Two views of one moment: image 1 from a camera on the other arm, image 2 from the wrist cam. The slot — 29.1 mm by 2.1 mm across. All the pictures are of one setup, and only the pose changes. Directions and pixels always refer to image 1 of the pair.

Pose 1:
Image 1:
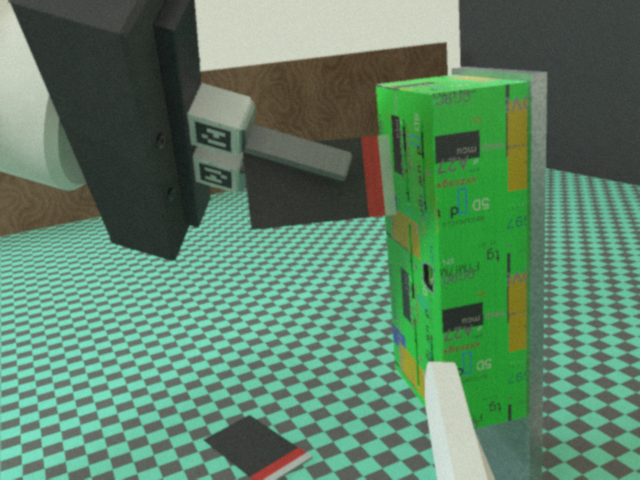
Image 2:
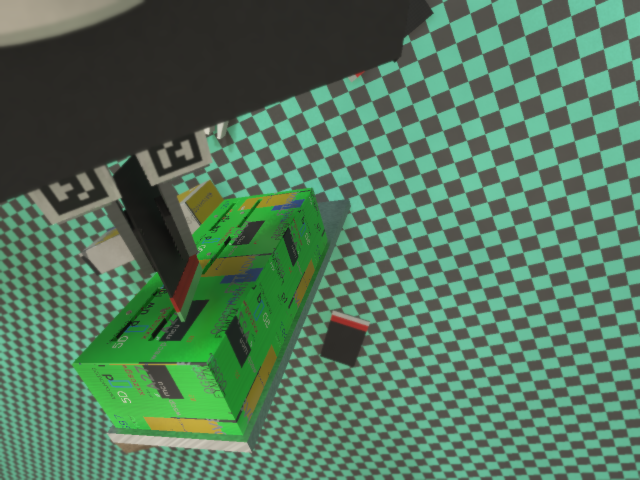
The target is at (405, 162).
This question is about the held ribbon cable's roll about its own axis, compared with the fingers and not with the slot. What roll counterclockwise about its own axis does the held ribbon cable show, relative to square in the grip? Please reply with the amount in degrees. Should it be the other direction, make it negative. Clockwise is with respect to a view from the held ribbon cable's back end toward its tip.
-27

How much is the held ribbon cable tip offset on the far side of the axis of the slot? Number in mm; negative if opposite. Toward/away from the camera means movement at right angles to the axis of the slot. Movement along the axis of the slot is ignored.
8

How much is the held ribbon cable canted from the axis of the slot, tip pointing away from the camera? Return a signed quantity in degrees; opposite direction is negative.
-2

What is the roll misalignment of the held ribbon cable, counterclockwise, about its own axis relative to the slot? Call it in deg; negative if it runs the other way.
15

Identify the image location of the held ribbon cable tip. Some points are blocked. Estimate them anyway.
(392, 174)

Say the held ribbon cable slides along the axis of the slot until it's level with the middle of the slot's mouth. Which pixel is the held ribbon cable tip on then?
(399, 173)

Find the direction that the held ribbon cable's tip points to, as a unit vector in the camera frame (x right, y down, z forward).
[0.98, -0.11, 0.17]

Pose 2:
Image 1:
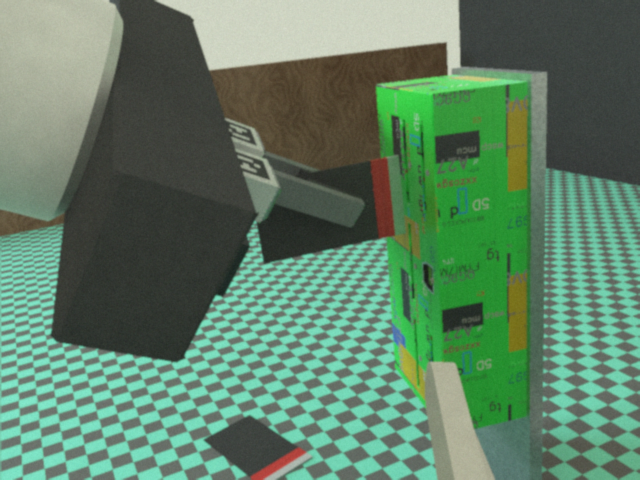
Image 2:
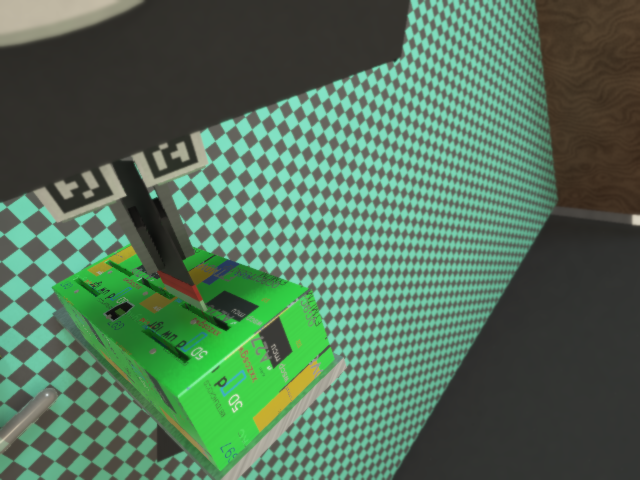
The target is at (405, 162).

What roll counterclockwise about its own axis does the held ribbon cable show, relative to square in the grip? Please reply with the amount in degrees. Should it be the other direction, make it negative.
17

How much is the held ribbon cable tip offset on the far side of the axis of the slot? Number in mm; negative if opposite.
3

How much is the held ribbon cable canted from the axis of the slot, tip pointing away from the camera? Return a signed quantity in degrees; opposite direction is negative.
-1

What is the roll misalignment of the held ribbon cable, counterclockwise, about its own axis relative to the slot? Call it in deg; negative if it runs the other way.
-1

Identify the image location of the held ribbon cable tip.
(401, 194)

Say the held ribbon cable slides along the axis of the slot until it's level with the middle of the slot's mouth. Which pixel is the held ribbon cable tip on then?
(407, 194)

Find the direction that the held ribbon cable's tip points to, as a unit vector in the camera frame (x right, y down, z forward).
[0.96, -0.21, 0.18]

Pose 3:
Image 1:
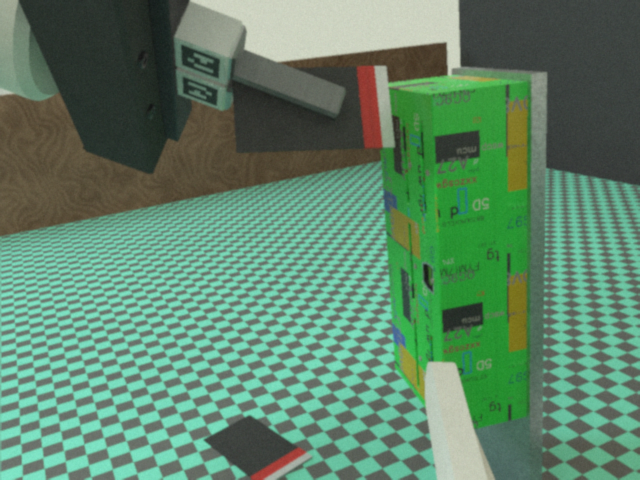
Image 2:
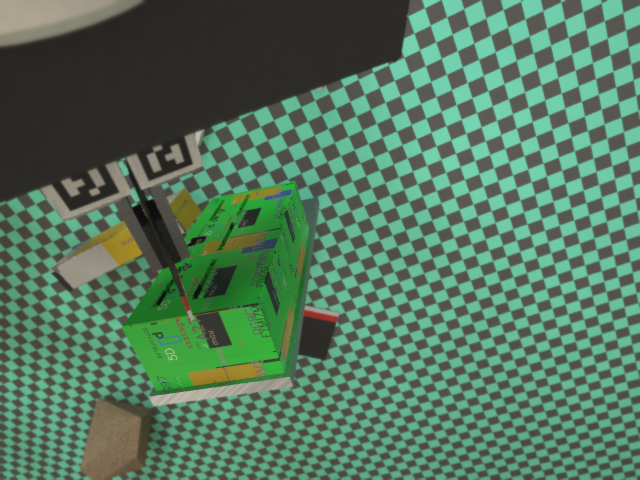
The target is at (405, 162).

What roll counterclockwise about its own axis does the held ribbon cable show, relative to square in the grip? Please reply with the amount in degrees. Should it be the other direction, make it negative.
-4

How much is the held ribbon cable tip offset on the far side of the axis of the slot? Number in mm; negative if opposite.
-3

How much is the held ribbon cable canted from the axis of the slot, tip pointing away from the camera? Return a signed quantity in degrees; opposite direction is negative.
-3

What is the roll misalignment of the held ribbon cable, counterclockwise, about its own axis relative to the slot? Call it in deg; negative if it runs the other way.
27

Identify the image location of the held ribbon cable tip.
(389, 106)

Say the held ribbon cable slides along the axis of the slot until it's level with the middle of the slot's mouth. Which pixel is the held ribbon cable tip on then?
(402, 104)

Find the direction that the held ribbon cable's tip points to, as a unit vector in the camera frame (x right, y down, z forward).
[0.99, -0.06, 0.16]

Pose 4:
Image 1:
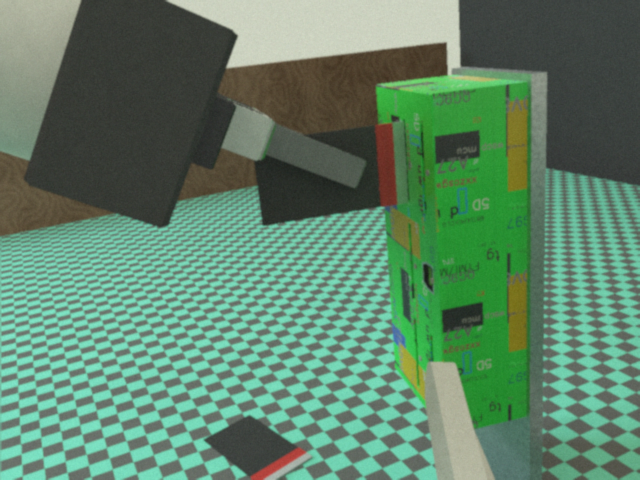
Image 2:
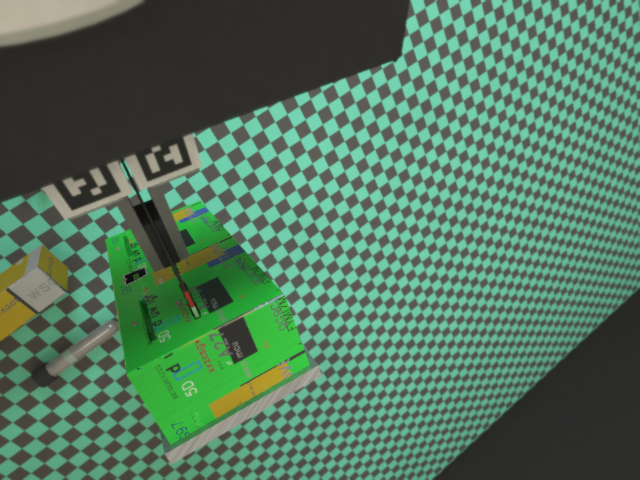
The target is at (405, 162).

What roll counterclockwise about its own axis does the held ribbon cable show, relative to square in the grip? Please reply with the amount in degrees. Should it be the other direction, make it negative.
0

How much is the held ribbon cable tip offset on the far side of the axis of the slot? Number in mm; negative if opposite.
0

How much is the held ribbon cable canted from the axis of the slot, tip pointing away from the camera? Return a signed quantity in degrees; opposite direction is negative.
0

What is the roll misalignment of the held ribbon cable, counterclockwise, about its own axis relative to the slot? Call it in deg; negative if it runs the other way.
0

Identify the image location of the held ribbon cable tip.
(405, 162)

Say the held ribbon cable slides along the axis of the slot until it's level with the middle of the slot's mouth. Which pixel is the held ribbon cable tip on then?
(405, 162)

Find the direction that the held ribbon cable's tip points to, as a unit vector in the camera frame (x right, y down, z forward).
[0.97, -0.16, 0.20]
